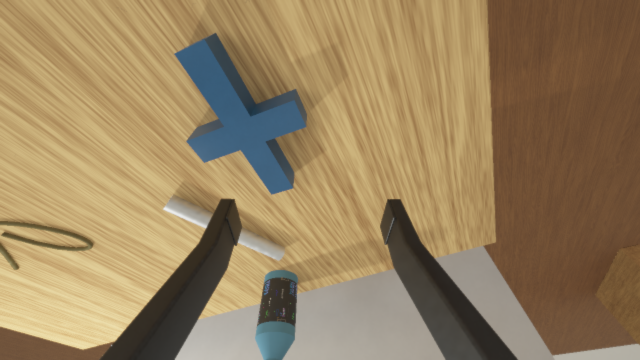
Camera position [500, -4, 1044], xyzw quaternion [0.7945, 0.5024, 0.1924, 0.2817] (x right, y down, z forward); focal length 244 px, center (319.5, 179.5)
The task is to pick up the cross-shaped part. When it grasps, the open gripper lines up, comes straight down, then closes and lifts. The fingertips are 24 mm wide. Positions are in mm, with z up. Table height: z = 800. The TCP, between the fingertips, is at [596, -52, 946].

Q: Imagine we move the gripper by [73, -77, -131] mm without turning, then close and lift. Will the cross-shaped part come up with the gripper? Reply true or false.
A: false

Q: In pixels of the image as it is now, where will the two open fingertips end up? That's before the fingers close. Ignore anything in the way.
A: [248, 189] and [316, 189]

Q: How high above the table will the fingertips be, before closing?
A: 15 mm
